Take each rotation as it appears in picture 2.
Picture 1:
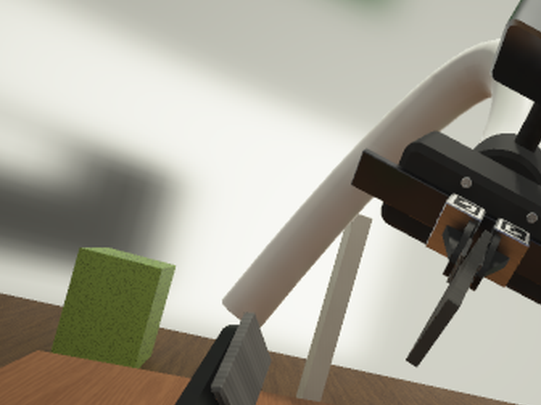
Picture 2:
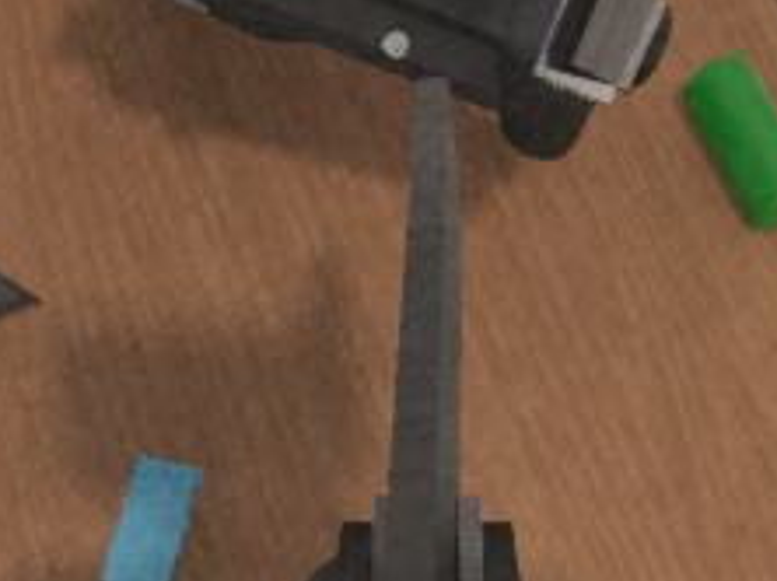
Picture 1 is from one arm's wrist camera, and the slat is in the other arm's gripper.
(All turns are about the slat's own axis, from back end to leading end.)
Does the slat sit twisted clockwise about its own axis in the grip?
no
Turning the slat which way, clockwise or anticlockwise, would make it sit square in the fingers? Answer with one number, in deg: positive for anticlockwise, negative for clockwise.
-6
